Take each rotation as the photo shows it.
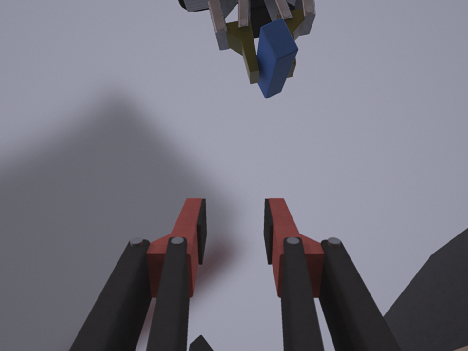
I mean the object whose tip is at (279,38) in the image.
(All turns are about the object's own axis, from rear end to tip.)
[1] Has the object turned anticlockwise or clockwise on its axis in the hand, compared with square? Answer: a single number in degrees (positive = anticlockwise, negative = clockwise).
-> +16
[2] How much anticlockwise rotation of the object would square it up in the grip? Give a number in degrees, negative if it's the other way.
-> -16
